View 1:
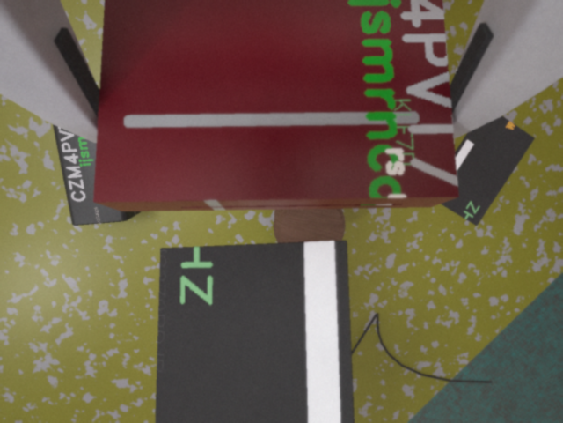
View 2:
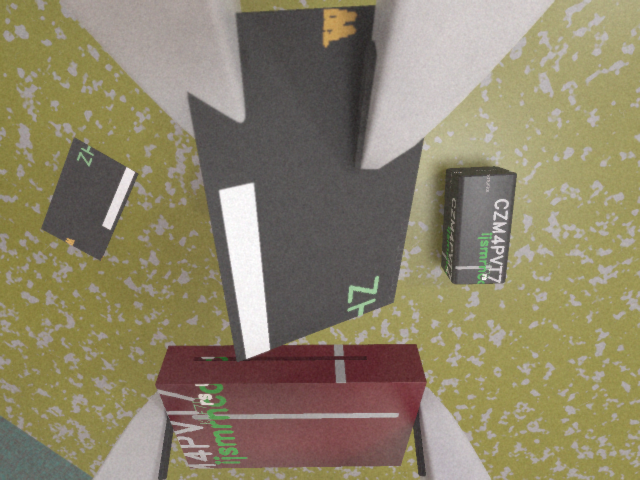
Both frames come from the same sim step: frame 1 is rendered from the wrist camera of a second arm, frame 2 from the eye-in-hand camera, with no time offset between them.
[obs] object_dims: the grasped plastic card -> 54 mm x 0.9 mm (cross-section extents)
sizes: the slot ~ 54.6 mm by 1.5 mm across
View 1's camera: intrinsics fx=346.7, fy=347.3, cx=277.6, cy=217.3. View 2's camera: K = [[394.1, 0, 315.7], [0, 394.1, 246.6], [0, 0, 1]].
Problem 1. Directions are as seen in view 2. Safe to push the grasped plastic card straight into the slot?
Not yet. Twist the grasped plastic card 25 degrees clockwise, as seen from its tail end. Shift the grasped plastic card 12.9 mm left and 3.5 mm toward the camera. Then push it straight in.
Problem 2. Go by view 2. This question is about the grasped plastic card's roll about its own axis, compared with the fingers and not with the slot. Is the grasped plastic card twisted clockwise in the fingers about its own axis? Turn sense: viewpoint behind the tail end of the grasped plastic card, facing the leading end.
No
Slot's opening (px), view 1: [292, 206]
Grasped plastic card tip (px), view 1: [242, 244]
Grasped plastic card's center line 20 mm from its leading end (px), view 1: [242, 325]
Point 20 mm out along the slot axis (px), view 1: [293, 288]
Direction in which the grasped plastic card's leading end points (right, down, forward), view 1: [-0.01, -0.99, 0.13]
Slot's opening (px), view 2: [280, 358]
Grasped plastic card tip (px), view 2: [321, 329]
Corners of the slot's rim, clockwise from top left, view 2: [196, 357], [363, 355], [364, 359], [195, 361]
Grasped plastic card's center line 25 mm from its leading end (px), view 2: [322, 268]
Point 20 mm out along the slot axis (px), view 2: [277, 315]
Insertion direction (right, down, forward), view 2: [-0.01, 0.79, 0.61]
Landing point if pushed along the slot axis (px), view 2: [320, 348]
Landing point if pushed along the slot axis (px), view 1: [242, 209]
